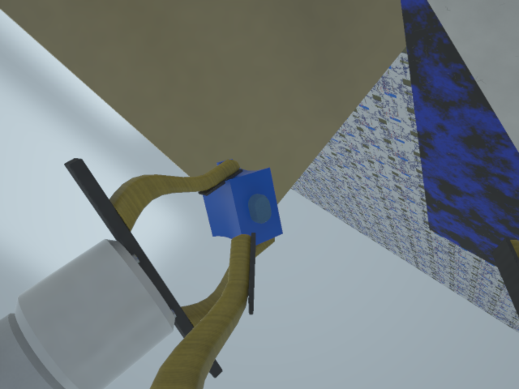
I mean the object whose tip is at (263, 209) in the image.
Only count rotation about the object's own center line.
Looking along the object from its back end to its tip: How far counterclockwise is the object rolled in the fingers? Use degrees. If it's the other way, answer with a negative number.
16

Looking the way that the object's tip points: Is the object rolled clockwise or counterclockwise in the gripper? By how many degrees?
16 degrees counterclockwise
